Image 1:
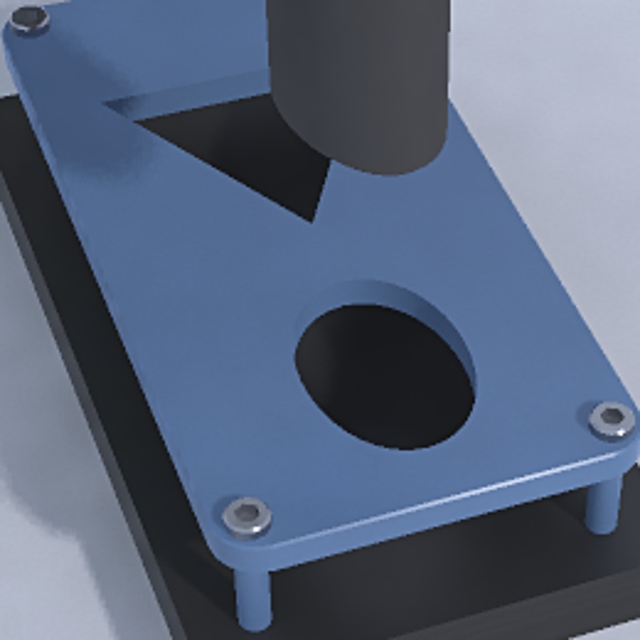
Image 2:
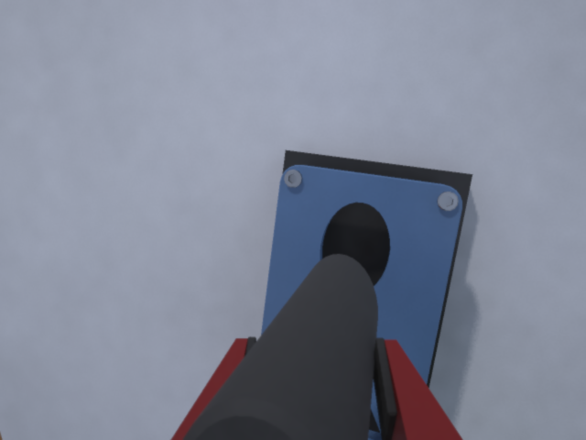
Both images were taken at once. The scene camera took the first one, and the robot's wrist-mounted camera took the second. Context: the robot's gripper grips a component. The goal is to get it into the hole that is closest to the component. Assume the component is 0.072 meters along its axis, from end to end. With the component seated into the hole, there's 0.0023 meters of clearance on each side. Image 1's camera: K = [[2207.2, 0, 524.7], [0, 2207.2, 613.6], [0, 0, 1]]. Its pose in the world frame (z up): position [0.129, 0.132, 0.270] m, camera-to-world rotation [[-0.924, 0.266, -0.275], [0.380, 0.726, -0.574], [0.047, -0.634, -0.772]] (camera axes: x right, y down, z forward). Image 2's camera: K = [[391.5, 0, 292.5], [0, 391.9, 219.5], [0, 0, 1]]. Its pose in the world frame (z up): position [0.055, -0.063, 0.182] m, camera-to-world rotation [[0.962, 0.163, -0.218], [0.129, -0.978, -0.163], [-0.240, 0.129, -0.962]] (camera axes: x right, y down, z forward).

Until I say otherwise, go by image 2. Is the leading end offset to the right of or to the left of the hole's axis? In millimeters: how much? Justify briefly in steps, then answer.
Leading end at [339, 311], hole at [354, 251]
Gap along the axis ≈ 41.6 mm
Pushed straight in, it lands at [352, 273]
Its miss has a component of 1.0 px to the left
Scale that way ≈ 2.63 px/mm
Offset = 1.0 / 2.63 = 0.4 mm
=> Left, 0.4 mm
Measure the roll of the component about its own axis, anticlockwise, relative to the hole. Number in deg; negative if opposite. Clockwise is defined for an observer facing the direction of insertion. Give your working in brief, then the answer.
Across its leading end, its midline runs from [306, 308] to [373, 314]
Matched to the hole, that would run from [306, 304] to [373, 318]
So it's rolled about 8° anticlockwise
=> 8
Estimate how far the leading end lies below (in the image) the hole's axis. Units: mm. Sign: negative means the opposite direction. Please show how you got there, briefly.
Leading end at [339, 311], hole at [354, 251]
Gap along the axis ≈ 41.6 mm
Pushed straight in, it lands at [352, 273]
Its miss has a component of 21.4 px toward the bottom of the picture
Scale that way ≈ 2.55 px/mm
Offset = 21.4 / 2.55 = 8.4 mm
=> 8.4
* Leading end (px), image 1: [357, 108]
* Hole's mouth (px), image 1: [383, 361]
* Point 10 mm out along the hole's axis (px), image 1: [383, 313]
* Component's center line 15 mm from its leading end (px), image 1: [356, 17]
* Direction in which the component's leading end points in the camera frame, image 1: [-0.05, 0.63, 0.77]
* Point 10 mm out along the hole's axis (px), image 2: [351, 257]
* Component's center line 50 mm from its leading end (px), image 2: [299, 422]
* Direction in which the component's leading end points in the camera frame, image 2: [0.24, -0.13, 0.96]
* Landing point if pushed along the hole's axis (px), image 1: [360, 327]
